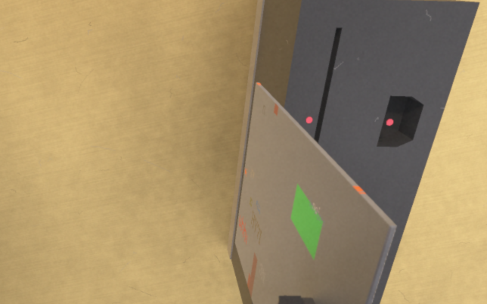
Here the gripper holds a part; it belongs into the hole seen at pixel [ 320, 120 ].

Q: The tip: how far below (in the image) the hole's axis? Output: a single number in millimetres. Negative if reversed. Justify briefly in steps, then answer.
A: Tip at (245, 169), hole at (320, 120)
Gap along the axis ≈ 9.0 mm
Pushed straight in, it lands at (241, 159)
Its miss has a component of 39.7 px down in the image
Scale that way ≈ 2.97 px/mm
Offset = 39.7 / 2.97 = 13.4 mm
So: 13.4
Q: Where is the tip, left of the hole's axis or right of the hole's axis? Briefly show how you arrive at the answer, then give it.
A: Tip at (245, 169), hole at (320, 120)
Gap along the axis ≈ 9.0 mm
Pushed straight in, it lands at (241, 159)
Its miss has a component of 73.8 px left
Scale that way ≈ 3.06 px/mm
Offset = 73.8 / 3.06 = 24.1 mm
So: Left
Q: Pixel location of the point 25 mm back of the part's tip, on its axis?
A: (261, 204)
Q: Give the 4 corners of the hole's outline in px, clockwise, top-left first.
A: (335, 29), (341, 29), (307, 195), (302, 195)
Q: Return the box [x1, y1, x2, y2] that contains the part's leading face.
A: [235, 87, 258, 238]
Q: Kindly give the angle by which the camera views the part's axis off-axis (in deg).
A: 24
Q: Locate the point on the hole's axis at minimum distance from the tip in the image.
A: (329, 128)
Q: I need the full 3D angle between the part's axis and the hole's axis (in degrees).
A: 0
